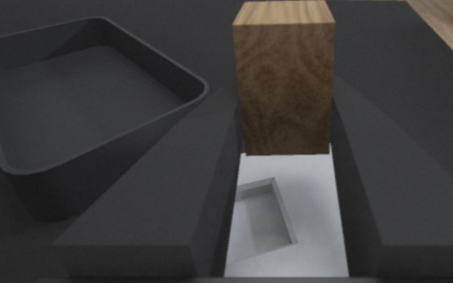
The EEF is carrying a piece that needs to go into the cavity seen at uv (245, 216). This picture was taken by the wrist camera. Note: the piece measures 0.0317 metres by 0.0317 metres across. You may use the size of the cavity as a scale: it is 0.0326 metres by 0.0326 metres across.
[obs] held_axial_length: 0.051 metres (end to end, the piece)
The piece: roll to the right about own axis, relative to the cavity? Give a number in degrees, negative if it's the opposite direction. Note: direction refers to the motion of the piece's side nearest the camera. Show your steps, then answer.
Across its leading end, its midline runs from (250, 131) to (324, 129)
Matched to the cavity, that would run from (250, 138) to (322, 123)
So it's rolled about 17° to the left
Final answer: -17
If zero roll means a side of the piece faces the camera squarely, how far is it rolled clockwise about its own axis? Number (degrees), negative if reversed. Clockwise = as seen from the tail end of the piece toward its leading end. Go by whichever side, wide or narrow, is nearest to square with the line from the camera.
+1
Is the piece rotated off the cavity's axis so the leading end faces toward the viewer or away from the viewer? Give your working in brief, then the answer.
If it were straight, the piece would be seen about 50° from end-on
It's seen about 54° from end-on
Its tail end leans 54 - 50 = 4° away from the viewer, so its leading end points toward the viewer
Final answer: toward
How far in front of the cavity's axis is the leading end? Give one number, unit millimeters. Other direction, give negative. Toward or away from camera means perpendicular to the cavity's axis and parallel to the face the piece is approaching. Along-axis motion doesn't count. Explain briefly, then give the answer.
Leading end at (287, 130), cavity at (245, 216)
Gap along the axis ≈ 37.0 mm
Pushed straight in, it lands at (287, 190)
Its miss has a component of 22.9 px away from the viewer
Scale that way ≈ 1.84 px/mm
Offset = 22.9 / 1.84 = 12.4 mm
Final answer: -12.4
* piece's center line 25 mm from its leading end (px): (286, 77)
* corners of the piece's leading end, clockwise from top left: (253, 111), (321, 109), (329, 154), (245, 156)
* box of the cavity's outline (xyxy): [205, 180, 292, 264]
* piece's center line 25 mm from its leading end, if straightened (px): (287, 79)
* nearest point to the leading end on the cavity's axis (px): (239, 154)
